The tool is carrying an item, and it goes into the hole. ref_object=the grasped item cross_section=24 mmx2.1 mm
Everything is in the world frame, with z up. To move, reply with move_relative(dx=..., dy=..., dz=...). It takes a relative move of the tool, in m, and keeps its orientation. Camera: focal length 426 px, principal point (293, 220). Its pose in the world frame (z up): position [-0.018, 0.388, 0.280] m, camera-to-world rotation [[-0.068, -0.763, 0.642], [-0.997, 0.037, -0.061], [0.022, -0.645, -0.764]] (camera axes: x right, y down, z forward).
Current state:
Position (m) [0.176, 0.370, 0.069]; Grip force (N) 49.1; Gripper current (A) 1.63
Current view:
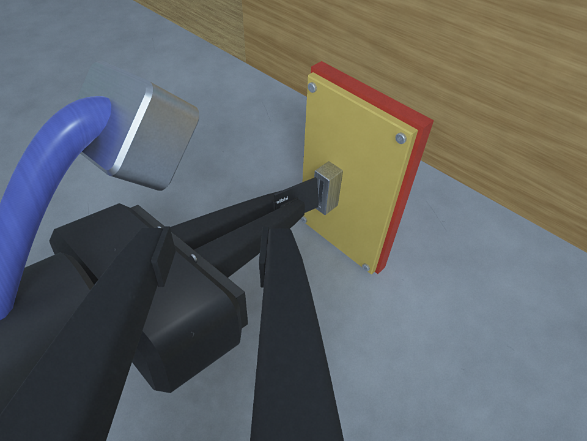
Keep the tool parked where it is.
move_relative(dx=0.000, dy=0.000, dz=0.000)
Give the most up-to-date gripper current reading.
1.63 A
